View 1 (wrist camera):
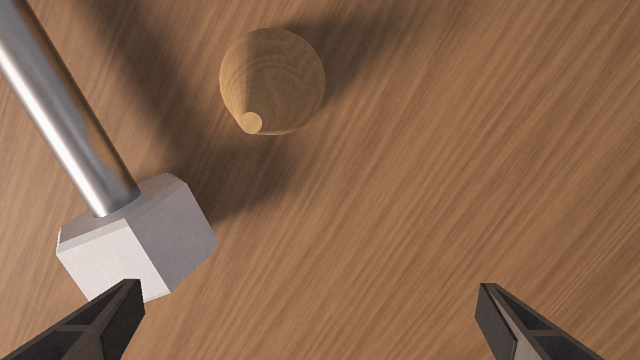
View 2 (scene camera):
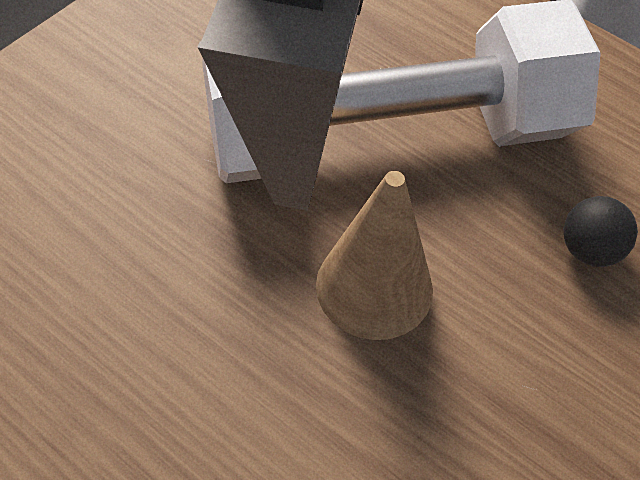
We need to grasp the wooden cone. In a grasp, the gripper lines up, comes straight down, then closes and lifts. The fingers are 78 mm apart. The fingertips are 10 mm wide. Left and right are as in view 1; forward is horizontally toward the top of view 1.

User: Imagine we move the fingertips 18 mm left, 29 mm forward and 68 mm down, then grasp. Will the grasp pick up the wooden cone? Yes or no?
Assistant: Yes

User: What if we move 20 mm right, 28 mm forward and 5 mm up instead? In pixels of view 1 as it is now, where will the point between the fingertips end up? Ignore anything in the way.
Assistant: (410, 196)

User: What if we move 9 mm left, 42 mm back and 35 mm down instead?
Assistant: (286, 341)
